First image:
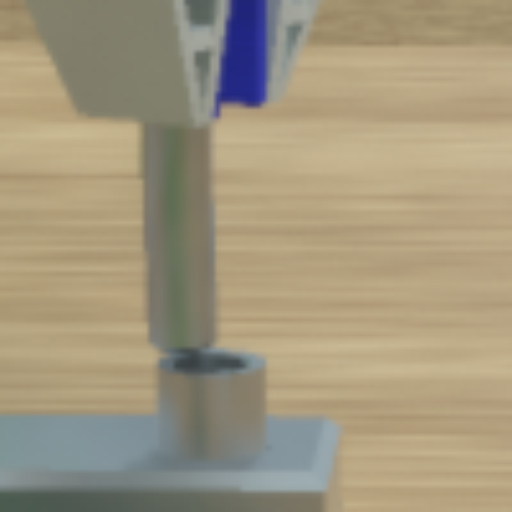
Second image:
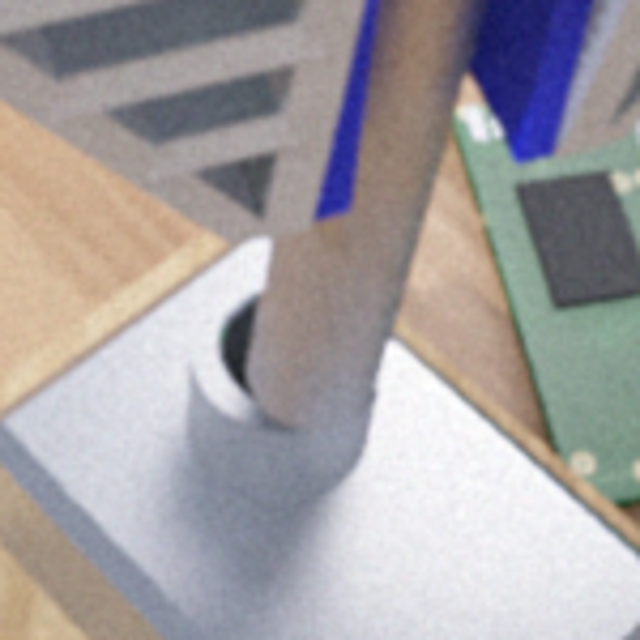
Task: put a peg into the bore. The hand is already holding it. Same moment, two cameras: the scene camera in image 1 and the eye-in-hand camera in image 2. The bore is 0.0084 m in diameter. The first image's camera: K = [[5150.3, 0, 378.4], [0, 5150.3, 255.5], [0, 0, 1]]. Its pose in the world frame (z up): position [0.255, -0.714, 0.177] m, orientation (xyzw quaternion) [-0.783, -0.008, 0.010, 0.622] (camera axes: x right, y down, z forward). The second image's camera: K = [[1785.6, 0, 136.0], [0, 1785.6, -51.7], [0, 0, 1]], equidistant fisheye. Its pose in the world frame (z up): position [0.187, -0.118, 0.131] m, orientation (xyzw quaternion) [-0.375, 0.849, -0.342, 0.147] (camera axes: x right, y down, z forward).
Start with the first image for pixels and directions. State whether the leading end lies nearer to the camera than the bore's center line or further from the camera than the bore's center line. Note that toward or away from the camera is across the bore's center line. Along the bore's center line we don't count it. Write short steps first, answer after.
The first image: leading end at [183, 346], bore at [211, 362]
The second image: leading end at [311, 381], bore at [289, 345]
Let g be the gap along the axis, d the offset away from the first image's camera, and s the offset to the right in the first image
s ≈ -3.0 mm
In the first image it looks 1.8 mm out along the axis: 0.97 g + 0.25 d = 1.8
In the second image it looks -1.9 mm out along the axis: 0.52 g - 0.71 d + 0.48 s = -1.9
Solving: g = 1.4 mm, d = 1.7 mm
=> Further
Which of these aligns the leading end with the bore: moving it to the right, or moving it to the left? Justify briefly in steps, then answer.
Leading end at [183, 346], bore at [211, 362]
Gap along the axis ≈ 1.4 mm
Pushed straight in, it lands at [183, 359]
Its miss has a component of 27.6 px to the left
Scale that way ≈ 9.06 px/mm
Offset = 27.6 / 9.06 = 3.0 mm
=> Right
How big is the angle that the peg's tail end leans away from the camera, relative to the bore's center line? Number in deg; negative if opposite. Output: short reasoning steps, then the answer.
If it were straight, the peg would be seen about 76° from end-on
It's seen about 74° from end-on
Its tail end leans 76 - 74 = 2° nearer to the camera, so its leading end points further from the camera
=> -2
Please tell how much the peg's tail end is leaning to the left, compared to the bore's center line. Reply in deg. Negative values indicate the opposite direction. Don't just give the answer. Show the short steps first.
Leading end at [183, 346]
20 mm back along its center line: [177, 170]
If it were straight, that would be at [180, 169]
The difference has a component of 3.2 px to the left
At about 9.13 px/mm, that's 3.2 / 9.13 = 0.4 mm
Its tail end leans asin(0.4 / 20) = 1° that way, so its leading end points to the right
=> 1
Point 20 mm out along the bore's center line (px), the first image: [208, 185]
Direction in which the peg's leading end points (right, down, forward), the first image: [0.02, 0.97, 0.25]
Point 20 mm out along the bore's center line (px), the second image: [318, 148]
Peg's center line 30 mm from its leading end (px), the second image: [385, 52]
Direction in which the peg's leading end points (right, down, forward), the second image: [-0.04, 0.70, 0.72]
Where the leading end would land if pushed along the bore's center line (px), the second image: [309, 392]
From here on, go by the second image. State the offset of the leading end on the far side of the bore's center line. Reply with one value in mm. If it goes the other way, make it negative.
-3.1
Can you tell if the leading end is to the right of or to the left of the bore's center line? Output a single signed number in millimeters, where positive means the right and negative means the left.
1.6
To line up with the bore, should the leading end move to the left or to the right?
Left
